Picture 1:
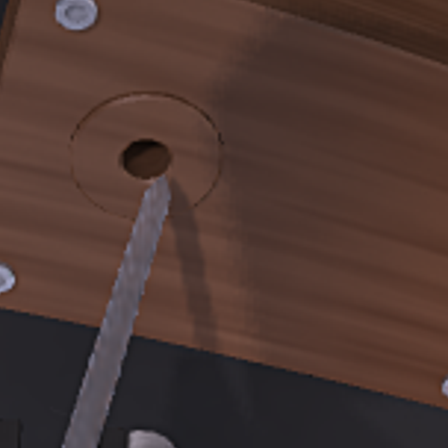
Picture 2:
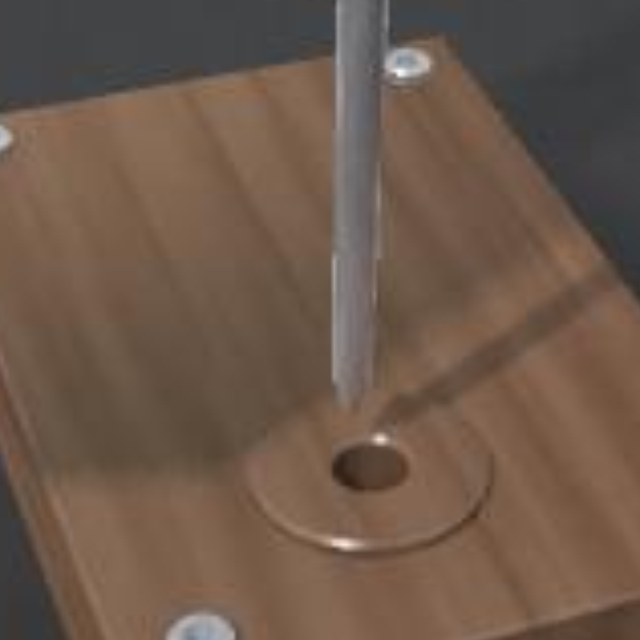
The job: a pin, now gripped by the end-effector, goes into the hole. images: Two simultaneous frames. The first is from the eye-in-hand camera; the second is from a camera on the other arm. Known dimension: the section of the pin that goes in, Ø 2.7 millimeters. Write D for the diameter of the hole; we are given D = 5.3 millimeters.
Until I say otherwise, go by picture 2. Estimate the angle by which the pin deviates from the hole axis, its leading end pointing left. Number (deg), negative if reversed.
4

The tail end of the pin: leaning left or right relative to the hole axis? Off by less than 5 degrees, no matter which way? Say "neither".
neither

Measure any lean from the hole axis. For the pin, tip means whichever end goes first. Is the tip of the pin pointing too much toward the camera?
No

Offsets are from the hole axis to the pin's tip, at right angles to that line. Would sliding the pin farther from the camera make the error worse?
Yes
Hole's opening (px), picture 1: (146, 161)
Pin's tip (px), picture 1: (164, 176)
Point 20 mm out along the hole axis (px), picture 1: (151, 276)
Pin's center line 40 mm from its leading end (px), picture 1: (85, 428)
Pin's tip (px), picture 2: (350, 415)
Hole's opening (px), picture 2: (370, 463)
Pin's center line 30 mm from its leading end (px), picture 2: (361, 48)
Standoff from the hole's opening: 3 mm
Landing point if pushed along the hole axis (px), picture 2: (353, 450)
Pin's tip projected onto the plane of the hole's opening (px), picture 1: (163, 160)
